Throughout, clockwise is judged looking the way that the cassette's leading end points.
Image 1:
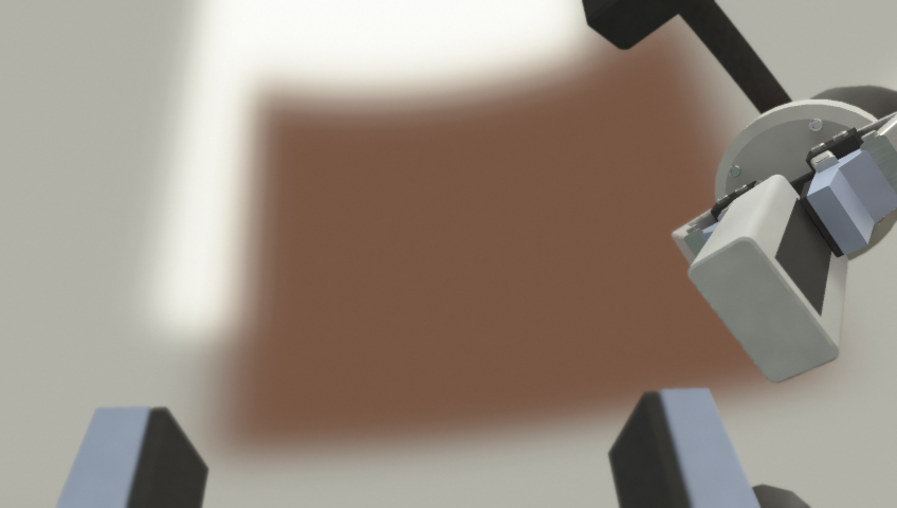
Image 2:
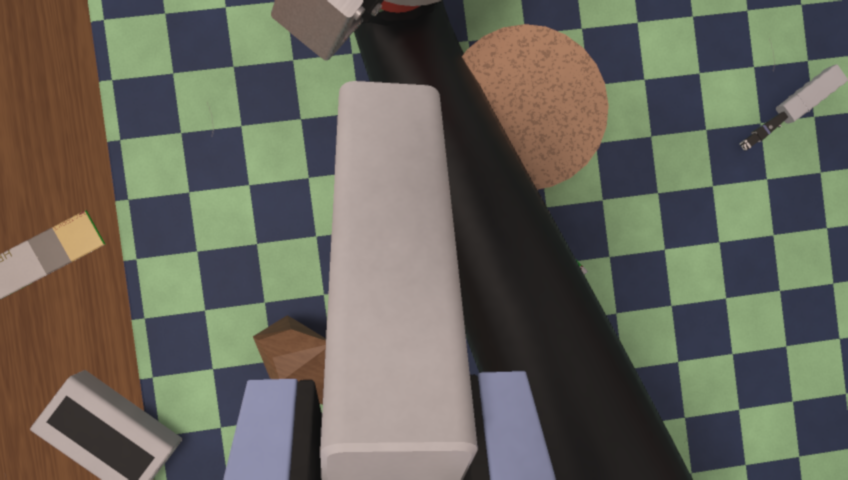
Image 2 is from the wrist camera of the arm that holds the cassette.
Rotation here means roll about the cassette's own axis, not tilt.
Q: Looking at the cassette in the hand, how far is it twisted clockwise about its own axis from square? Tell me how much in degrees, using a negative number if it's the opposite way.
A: +4.4
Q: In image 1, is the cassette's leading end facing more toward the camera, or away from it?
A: Toward
